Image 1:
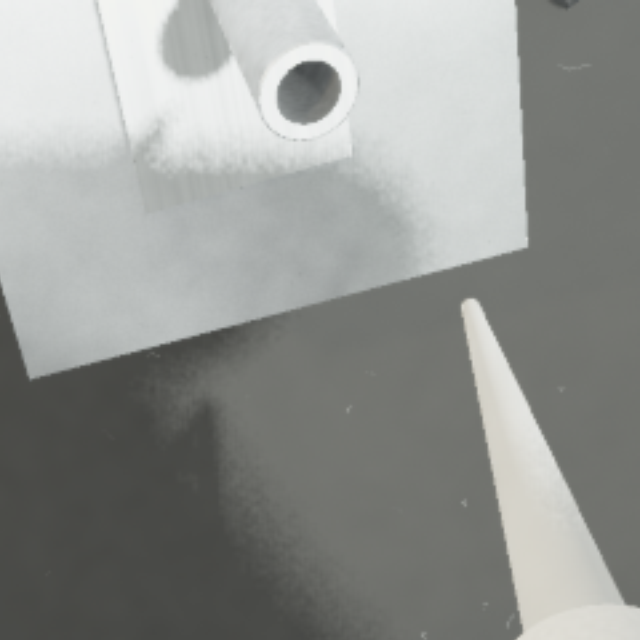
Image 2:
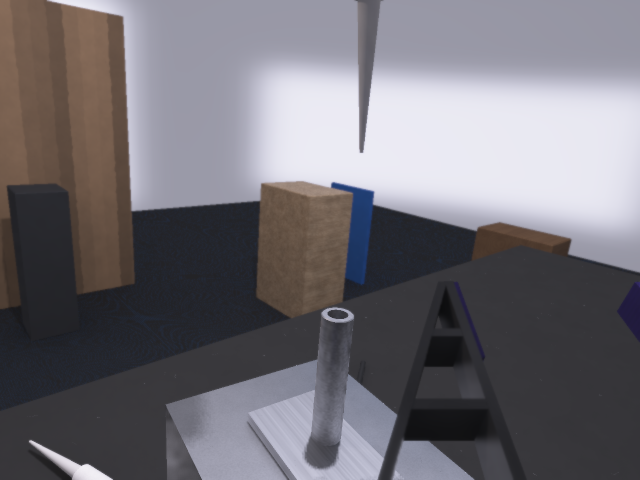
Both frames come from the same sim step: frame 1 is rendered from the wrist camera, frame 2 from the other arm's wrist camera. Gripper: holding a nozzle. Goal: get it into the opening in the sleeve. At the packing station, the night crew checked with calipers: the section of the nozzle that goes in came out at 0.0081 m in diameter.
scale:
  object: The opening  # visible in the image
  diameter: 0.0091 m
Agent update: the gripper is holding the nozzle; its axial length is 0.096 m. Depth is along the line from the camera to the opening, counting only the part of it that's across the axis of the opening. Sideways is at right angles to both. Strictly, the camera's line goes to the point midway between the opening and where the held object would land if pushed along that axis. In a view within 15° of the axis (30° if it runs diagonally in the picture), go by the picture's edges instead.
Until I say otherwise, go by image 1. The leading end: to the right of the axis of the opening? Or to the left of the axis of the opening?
right
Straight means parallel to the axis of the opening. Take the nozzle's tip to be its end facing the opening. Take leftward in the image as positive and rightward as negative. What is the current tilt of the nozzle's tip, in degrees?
-5.9°
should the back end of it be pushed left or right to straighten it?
right
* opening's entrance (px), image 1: x=308, y=92
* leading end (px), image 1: x=469, y=305
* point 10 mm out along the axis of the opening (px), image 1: x=322, y=118
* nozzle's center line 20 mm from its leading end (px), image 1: x=505, y=414
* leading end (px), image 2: x=361, y=152
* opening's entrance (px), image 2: x=337, y=314
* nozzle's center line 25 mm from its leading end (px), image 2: x=364, y=85
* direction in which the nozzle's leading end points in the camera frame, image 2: [-0.02, 0.94, 0.35]
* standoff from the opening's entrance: 68.4 mm
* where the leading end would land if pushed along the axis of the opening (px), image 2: x=345, y=312
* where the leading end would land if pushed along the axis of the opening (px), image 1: x=338, y=82
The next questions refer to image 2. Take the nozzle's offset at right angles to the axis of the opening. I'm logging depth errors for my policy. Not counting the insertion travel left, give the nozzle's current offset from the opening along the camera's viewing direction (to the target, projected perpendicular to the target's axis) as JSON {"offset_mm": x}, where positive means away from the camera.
{"offset_mm": 2.8}
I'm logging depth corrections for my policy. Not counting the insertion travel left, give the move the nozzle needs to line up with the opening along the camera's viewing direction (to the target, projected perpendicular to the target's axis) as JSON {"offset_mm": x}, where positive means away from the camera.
{"offset_mm": -2.8}
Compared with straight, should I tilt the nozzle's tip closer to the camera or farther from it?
Closer to the camera.
